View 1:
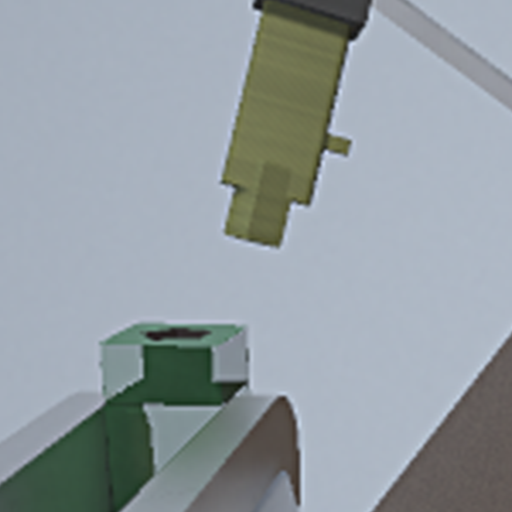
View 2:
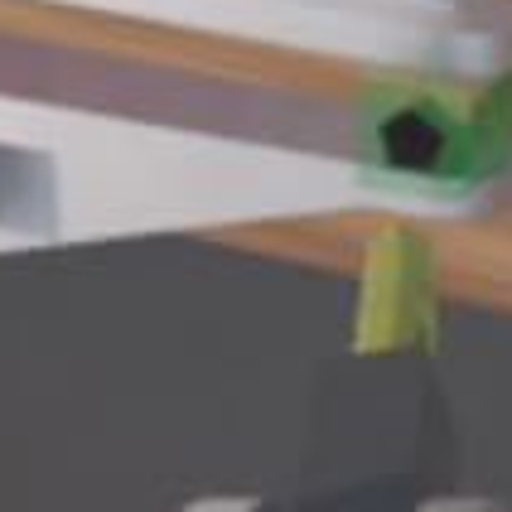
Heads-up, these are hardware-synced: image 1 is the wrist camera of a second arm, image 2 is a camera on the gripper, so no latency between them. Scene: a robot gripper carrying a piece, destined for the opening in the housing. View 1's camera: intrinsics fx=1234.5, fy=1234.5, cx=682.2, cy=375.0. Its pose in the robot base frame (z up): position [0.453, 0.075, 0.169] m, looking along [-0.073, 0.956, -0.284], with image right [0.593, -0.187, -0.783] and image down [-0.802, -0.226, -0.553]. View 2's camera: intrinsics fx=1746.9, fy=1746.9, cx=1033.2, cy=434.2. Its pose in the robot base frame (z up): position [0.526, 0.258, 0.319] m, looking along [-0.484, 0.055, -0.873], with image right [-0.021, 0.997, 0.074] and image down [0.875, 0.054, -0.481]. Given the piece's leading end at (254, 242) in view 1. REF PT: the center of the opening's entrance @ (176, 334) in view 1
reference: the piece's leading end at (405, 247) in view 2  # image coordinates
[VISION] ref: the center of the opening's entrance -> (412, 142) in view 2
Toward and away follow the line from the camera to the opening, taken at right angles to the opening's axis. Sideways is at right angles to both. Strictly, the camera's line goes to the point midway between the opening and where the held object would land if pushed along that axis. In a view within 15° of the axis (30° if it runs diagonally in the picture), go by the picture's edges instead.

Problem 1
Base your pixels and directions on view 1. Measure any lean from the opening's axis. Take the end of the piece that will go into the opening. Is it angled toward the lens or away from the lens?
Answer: Toward the lens

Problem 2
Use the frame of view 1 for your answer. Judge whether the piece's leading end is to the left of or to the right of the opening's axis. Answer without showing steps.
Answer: right

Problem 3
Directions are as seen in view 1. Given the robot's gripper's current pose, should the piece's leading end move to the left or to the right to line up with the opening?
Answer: left

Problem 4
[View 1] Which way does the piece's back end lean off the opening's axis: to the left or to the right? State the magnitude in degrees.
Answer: right, 15°

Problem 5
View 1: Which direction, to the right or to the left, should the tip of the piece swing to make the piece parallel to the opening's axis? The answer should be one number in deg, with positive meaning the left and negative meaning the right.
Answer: -15

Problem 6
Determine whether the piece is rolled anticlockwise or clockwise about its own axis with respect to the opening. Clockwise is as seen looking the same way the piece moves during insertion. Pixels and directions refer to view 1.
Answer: anticlockwise

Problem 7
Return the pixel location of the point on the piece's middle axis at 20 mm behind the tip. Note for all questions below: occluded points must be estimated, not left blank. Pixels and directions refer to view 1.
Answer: (300, 51)

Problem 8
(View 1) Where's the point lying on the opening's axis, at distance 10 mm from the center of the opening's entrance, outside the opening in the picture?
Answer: (171, 235)

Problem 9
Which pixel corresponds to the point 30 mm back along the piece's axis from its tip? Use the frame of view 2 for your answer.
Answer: (384, 445)

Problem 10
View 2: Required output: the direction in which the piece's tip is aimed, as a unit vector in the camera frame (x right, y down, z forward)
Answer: [-0.21, -0.64, 0.74]

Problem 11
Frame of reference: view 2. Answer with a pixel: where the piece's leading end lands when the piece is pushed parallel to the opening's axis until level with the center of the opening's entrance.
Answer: (432, 215)

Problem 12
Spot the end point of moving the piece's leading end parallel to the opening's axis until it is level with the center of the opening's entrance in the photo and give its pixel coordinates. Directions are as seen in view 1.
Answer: (257, 331)

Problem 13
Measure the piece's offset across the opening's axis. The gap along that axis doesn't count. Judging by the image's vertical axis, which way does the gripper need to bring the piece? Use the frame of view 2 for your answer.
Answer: Up

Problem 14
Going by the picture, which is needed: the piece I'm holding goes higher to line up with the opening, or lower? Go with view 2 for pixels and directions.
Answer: higher
